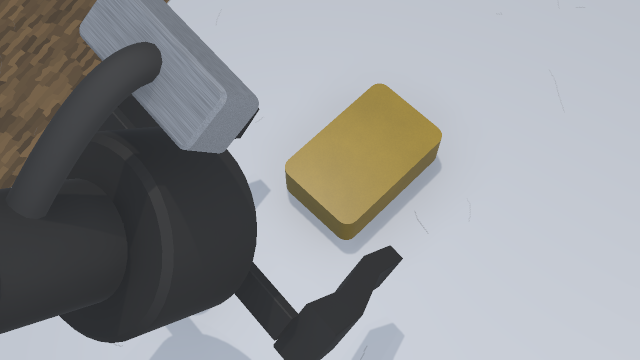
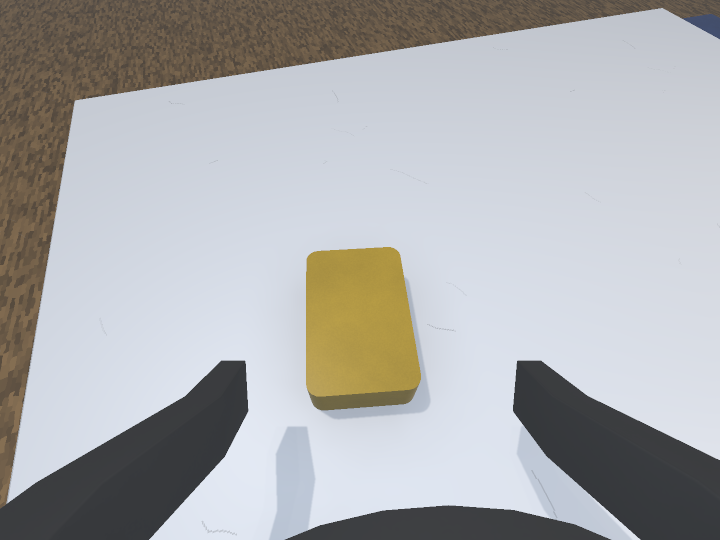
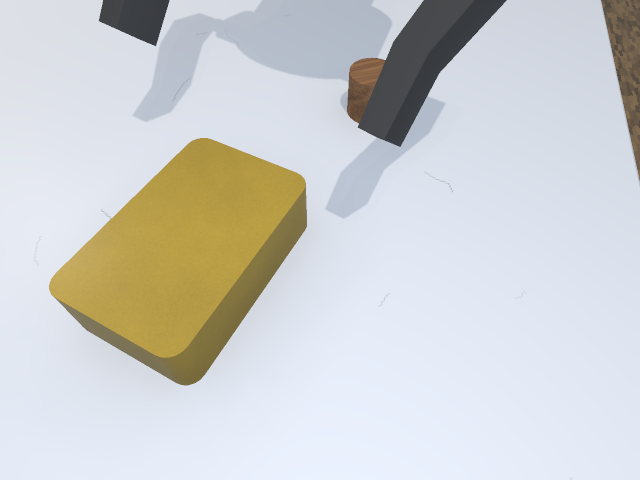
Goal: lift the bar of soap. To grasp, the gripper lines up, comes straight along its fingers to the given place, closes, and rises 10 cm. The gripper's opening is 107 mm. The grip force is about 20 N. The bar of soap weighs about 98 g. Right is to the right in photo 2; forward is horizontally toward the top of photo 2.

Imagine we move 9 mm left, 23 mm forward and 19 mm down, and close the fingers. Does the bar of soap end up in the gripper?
No.

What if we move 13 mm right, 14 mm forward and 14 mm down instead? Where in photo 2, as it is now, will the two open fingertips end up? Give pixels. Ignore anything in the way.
(289, 366) and (525, 365)

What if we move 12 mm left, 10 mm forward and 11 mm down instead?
(230, 371) and (473, 371)

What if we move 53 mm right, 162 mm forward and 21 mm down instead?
(370, 161) and (525, 162)

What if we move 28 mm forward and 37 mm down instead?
(273, 355) and (477, 355)
